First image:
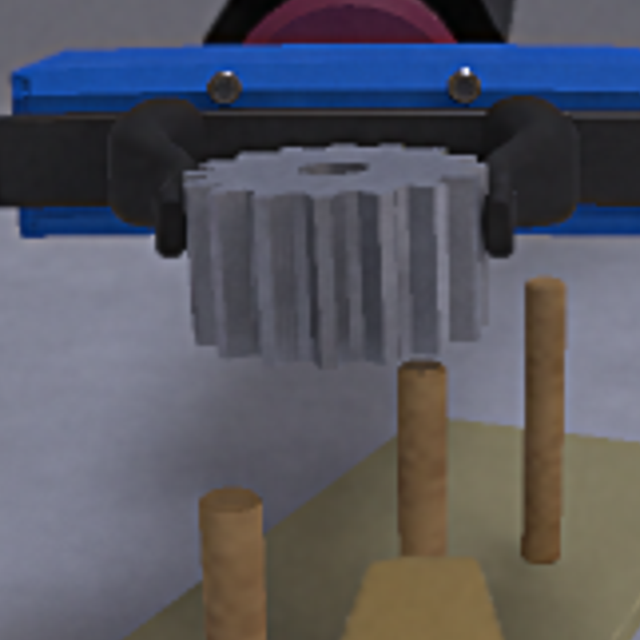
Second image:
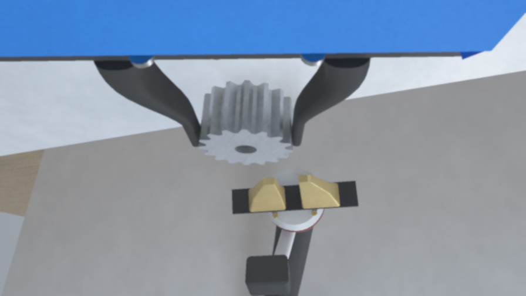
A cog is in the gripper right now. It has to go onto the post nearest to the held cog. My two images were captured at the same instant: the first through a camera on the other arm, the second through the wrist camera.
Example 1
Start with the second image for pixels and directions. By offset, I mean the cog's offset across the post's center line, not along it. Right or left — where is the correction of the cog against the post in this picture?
Left
